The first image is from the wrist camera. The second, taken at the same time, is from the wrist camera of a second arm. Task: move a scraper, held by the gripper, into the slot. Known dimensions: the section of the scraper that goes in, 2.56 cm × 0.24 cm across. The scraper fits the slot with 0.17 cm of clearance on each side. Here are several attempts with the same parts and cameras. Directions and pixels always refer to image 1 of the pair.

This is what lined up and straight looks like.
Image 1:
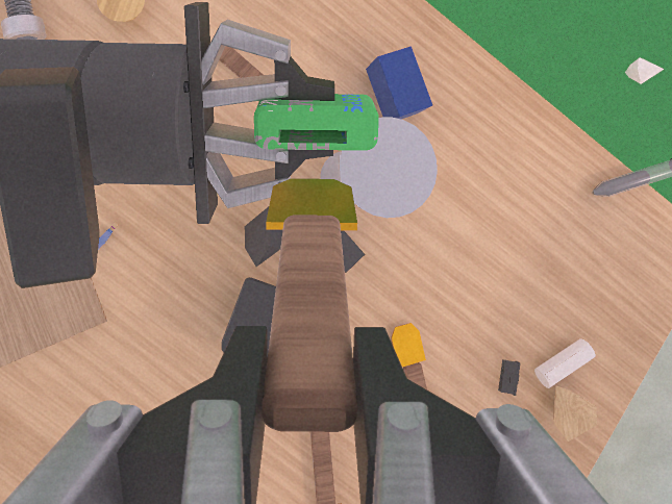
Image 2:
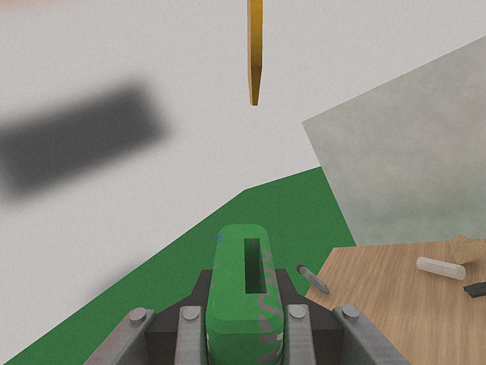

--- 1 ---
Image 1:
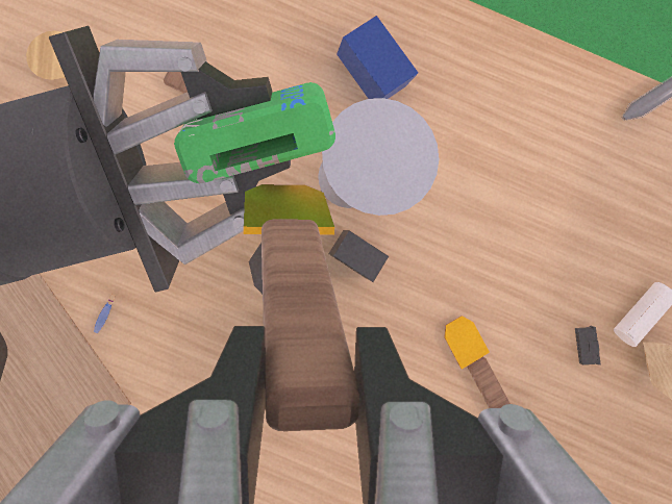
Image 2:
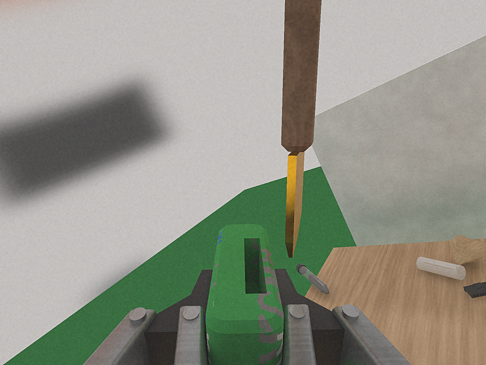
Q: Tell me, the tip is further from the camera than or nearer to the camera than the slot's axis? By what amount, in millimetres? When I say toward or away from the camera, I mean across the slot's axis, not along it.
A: 10.8 mm further
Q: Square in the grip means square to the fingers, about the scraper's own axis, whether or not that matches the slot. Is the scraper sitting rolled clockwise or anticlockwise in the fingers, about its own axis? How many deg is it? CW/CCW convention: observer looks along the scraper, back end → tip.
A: 2.5° clockwise
